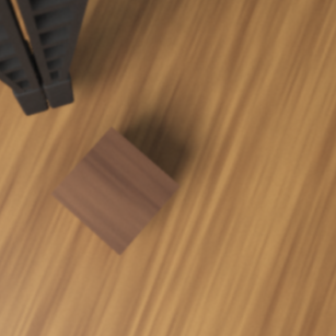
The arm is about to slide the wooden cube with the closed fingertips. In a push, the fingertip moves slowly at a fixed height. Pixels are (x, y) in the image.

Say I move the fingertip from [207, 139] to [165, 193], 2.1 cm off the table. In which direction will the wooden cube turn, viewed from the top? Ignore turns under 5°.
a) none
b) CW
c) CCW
b
